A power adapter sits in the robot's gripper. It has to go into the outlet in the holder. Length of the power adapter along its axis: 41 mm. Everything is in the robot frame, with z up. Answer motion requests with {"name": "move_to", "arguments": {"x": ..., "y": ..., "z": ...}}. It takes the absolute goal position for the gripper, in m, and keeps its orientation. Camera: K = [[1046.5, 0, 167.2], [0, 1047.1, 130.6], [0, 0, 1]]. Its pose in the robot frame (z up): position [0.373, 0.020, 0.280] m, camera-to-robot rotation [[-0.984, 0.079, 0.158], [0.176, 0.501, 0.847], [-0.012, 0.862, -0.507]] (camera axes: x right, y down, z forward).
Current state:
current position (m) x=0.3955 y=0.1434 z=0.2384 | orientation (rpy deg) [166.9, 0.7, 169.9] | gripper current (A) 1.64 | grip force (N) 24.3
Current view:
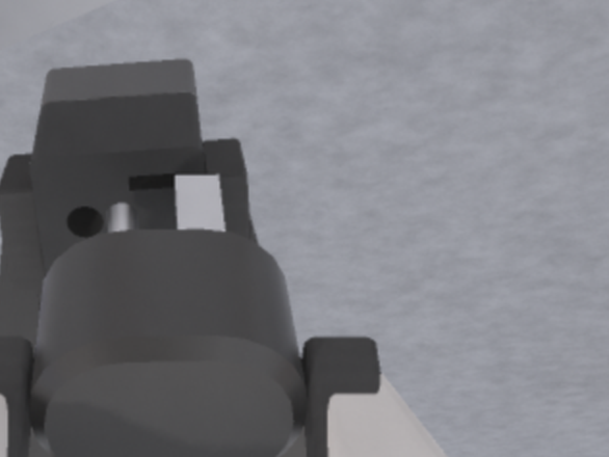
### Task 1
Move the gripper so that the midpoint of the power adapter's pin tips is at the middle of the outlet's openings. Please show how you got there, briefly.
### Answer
Now at x=0.3955 y=0.1434 z=0.2384
Move by x=0.0072 y=0.0058 z=-0.0023
x: 0.3955 + 0.0072 = 0.4027
y: 0.1434 + 0.0058 = 0.1492
z: 0.2384 - 0.0023 = 0.2361
Final answer: {"name": "move_to", "arguments": {"x": 0.4027, "y": 0.1492, "z": 0.2361}}
